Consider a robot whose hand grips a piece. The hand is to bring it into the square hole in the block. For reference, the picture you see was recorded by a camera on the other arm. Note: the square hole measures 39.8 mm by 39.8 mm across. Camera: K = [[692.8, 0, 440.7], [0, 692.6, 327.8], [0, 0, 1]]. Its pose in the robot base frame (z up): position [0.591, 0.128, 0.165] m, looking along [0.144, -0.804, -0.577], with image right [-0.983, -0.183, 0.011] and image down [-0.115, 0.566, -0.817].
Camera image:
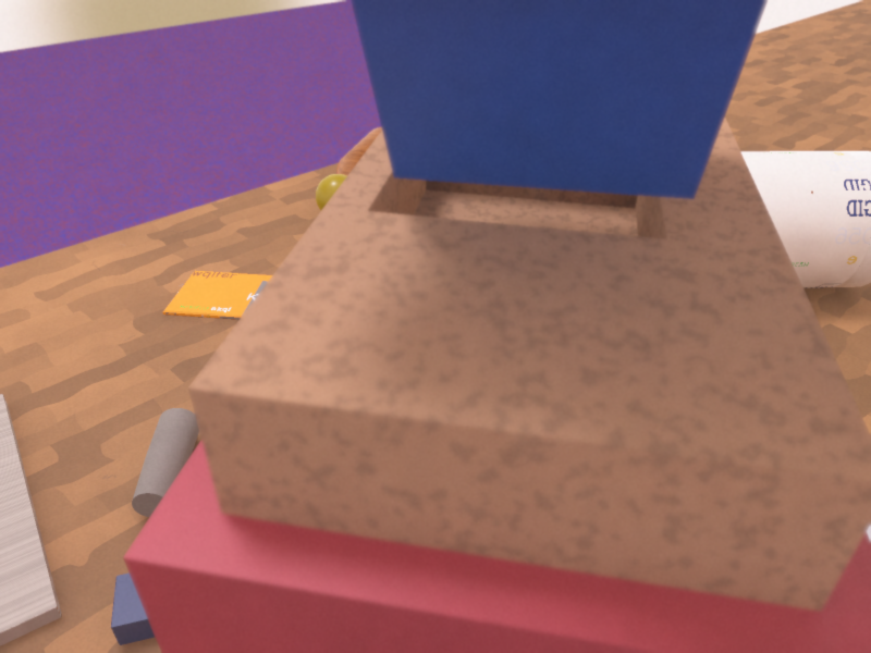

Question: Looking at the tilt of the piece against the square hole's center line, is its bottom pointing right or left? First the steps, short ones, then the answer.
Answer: Bottom at (552, 79)
10 mm back along its center line: (556, 20)
If it were straight, that would be at (560, 3)
The difference has a component of 2.7 px left
At about 7.56 px/mm, that's 2.7 / 7.56 = 0.4 mm
Its top leans asin(0.4 / 10) = 2° that way, so its bottom points right
=> Right
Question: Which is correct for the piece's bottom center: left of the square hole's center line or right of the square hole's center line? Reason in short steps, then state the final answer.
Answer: Bottom at (552, 79), square hole at (525, 167)
Gap along the axis ≈ 13.6 mm
Pushed straight in, it lands at (543, 168)
Its miss has a component of 18.2 px right
Scale that way ≈ 6.47 px/mm
Offset = 18.2 / 6.47 = 2.8 mm
=> Right
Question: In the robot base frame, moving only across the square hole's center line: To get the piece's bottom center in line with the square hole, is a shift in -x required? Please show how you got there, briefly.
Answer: Move right ≈ -2.8 mm, along [-1.00, -0.04, 0.00]
Move away from the camera ≈ -0.1 mm, along [0.04, -1.00, 0.00]
x: -2.8 × -1.0 + -0.1 × 0.04 = 2.8 mm
=> No
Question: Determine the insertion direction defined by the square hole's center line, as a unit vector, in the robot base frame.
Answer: [0.00, 0.00, -1.00]
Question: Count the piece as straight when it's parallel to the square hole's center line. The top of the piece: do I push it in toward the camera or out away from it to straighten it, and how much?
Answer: Out away from the camera, 28 degrees
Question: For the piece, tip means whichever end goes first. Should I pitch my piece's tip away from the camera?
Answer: No.
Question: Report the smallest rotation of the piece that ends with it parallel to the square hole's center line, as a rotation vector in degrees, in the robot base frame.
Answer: [28, -1, 0]
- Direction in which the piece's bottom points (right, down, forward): [0.09, 0.45, 0.89]
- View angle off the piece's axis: 46°
